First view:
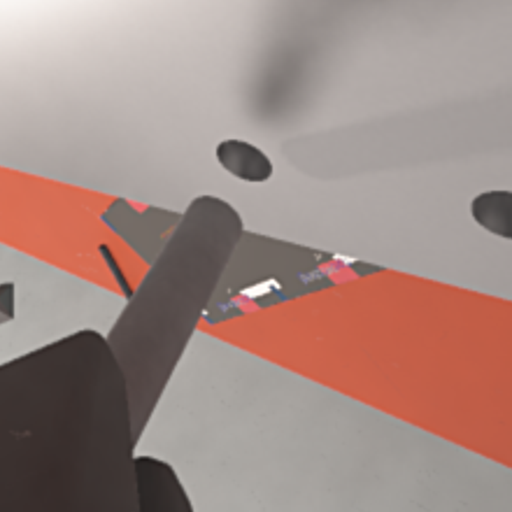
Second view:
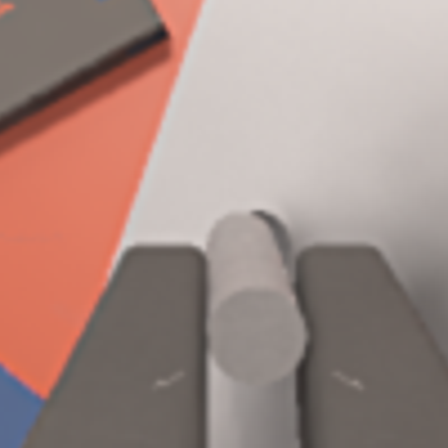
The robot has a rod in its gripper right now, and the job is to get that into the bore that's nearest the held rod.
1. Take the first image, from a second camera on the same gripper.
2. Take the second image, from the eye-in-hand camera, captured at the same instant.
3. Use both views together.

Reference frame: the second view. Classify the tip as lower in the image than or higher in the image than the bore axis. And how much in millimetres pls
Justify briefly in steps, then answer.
Tip at (240, 245), bore at (256, 245)
Gap along the axis ≈ 10.2 mm
Pushed straight in, it lands at (256, 245)
Its miss has a component of 0.0 px down in the image
Scale that way ≈ 8.86 px/mm
Offset = 0.0 / 8.86 = 0.0 mm
Answer: 0.0 mm
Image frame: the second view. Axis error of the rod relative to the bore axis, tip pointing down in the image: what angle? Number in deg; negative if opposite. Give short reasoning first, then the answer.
Tip at (240, 245)
30 mm back along its center line: (249, 297)
If it were straight, that would be at (177, 246)
The difference has a component of 50.8 px down in the image
At about 11.96 px/mm, that's 50.8 / 11.96 = 4.2 mm
Its back end leans asin(4.2 / 30) = 8° that way, so its tip points up in the image
Answer: -8
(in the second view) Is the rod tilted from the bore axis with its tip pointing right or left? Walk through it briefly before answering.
Tip at (240, 245)
30 mm back along its center line: (249, 297)
If it were straight, that would be at (177, 246)
The difference has a component of 70.5 px right
At about 11.71 px/mm, that's 70.5 / 11.71 = 6.0 mm
Its back end leans asin(6.0 / 30) = 12° that way, so its tip points left
Answer: left
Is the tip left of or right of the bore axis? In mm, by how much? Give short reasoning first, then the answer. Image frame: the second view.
Tip at (240, 245), bore at (256, 245)
Gap along the axis ≈ 10.2 mm
Pushed straight in, it lands at (256, 245)
Its miss has a component of 0.1 px right
Scale that way ≈ 8.74 px/mm
Offset = 0.1 / 8.74 = 0.0 mm
Answer: 0.0 mm
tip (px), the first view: (214, 220)
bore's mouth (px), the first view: (243, 161)
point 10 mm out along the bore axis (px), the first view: (215, 219)
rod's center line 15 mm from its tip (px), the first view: (165, 307)
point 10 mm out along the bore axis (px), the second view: (241, 245)
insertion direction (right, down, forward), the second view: [0.20, 0.02, 0.98]
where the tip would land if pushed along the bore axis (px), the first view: (243, 161)
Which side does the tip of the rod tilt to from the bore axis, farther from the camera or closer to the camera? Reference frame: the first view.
farther
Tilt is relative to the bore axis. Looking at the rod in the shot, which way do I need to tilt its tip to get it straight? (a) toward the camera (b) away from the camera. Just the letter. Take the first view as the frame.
a
